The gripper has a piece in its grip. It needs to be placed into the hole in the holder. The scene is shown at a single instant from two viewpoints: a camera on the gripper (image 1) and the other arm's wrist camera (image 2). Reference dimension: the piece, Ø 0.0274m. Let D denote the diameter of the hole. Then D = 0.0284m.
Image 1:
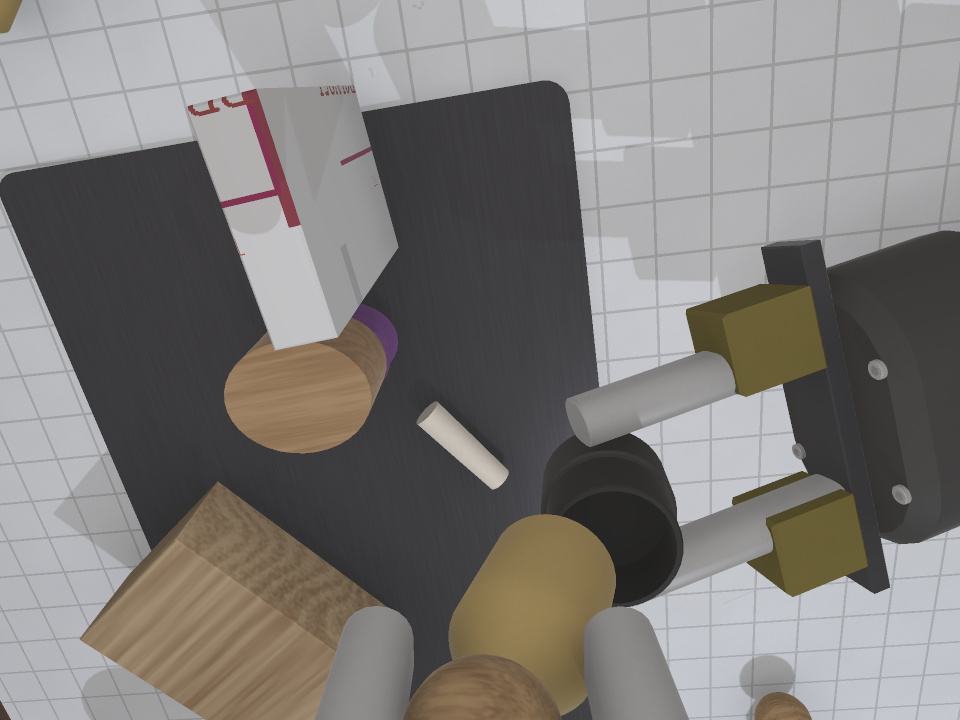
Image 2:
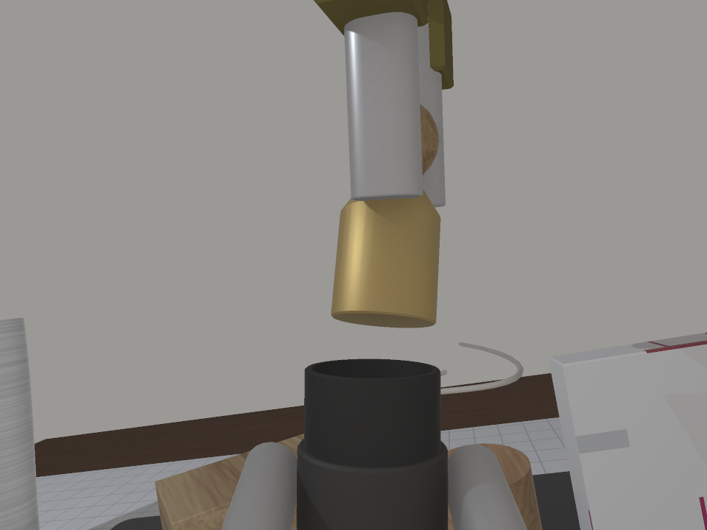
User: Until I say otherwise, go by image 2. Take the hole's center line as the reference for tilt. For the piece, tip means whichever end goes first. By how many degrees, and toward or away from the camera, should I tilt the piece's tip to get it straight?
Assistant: 10 degrees, away from the camera.
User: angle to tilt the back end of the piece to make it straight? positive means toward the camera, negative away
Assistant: +10°
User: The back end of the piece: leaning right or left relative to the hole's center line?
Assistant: Right
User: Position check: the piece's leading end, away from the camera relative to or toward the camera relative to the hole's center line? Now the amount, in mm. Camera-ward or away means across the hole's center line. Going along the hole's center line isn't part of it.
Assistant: Away, 14 mm
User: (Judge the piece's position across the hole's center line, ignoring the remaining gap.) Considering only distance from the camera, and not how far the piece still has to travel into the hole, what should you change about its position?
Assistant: Move it closer to the camera
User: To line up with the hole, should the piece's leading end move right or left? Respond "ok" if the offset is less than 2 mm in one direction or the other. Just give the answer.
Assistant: Left
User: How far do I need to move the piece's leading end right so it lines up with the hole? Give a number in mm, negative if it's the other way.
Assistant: -3
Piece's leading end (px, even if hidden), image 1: (552, 572)
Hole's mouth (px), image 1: (613, 548)
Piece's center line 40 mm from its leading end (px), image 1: (503, 694)
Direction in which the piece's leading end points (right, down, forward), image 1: [0.30, -0.20, 0.93]
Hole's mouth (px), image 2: (372, 367)
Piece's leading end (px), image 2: (382, 321)
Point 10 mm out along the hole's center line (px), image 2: (372, 324)
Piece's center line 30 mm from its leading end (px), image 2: (390, 212)
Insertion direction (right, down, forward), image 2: [0.00, 1.00, -0.05]
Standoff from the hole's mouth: 10 mm
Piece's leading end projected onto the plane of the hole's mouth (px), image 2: (382, 359)
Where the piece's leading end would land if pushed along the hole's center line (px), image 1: (553, 549)
